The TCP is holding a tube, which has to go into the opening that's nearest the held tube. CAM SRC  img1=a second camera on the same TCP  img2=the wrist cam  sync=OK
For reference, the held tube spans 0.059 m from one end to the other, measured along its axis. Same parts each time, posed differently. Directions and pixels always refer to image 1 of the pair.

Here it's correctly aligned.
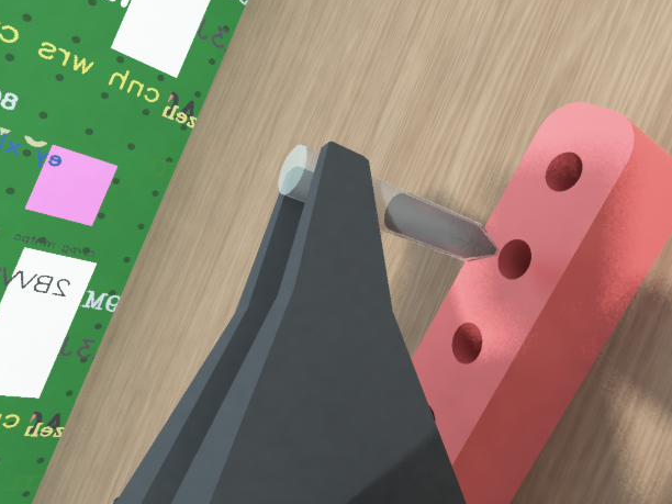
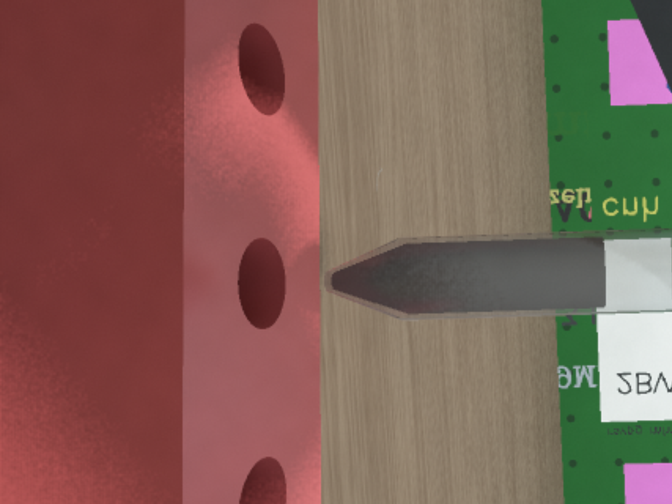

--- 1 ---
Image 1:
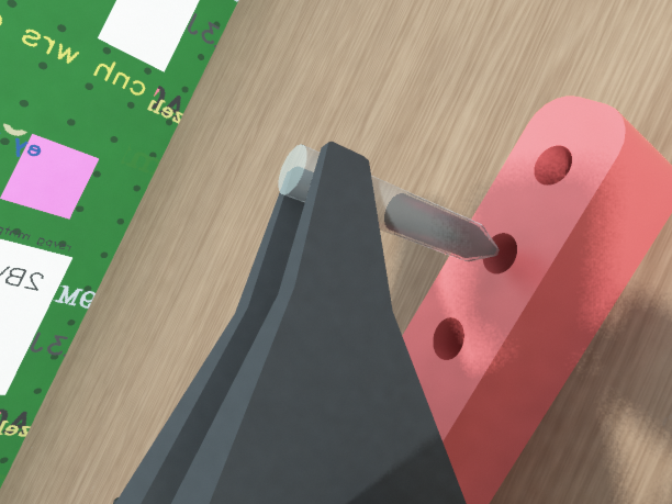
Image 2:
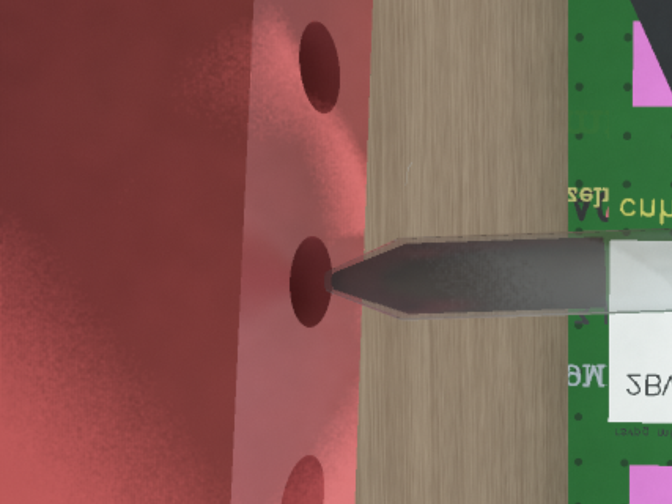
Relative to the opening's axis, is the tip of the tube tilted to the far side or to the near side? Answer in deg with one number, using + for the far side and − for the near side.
-0.9
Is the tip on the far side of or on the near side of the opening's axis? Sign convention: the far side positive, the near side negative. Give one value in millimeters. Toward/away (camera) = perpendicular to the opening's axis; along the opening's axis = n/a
-0.1
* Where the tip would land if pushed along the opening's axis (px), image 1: (499,253)
